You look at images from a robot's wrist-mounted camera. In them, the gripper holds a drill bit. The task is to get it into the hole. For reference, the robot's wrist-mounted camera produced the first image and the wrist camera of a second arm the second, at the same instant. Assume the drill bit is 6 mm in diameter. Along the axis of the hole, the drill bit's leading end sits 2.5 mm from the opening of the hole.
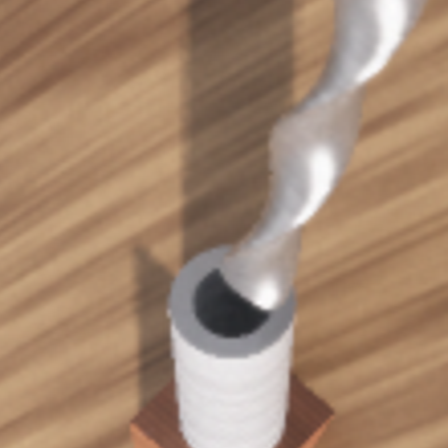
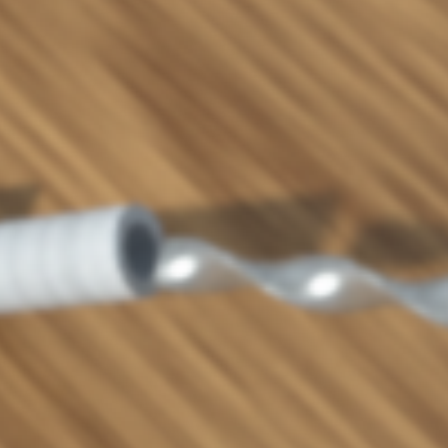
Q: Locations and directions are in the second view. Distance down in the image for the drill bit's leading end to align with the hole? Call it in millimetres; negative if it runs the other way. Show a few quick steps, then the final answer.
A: Leading end at [163, 262], hole at [141, 251]
Gap along the axis ≈ 2.5 mm
Pushed straight in, it lands at [143, 264]
Its miss has a component of 13.6 px down in the image
Scale that way ≈ 9.36 px/mm
Offset = 13.6 / 9.36 = 1.5 mm
Final answer: -1.5

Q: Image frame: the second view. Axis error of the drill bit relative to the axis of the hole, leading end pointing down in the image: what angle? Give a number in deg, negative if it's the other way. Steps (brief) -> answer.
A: Leading end at [163, 262]
20 mm back along its center line: [350, 286]
If it were straight, that would be at [334, 242]
The difference has a component of 47.0 px down in the image
At about 10.02 px/mm, that's 47.0 / 10.02 = 4.7 mm
Its rear end leans asin(4.7 / 20) = 14° that way, so its leading end points up in the image
Final answer: -14

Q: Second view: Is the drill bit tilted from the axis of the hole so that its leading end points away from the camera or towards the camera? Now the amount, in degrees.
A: towards, 12°
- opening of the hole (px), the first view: [232, 301]
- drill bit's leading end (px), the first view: [251, 286]
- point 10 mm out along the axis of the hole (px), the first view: [233, 242]
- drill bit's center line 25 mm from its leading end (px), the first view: [348, 60]
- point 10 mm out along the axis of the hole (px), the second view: [222, 241]
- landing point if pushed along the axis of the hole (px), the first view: [250, 299]
